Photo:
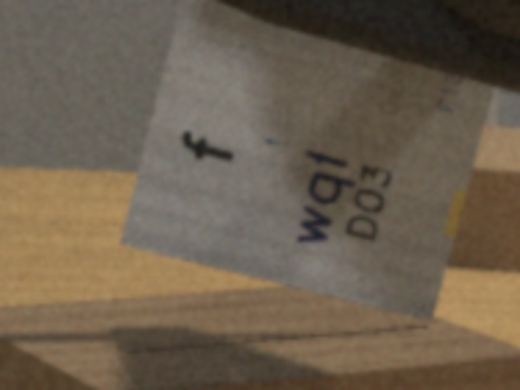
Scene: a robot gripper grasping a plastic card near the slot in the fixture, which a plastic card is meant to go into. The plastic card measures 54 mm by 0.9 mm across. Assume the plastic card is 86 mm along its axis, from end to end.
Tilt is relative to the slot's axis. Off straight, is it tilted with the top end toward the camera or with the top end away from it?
Top away
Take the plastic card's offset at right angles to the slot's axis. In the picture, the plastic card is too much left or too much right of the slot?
Too much left
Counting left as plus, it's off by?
1 mm
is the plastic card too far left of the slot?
yes
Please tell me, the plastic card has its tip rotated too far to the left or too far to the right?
Too far to the left.
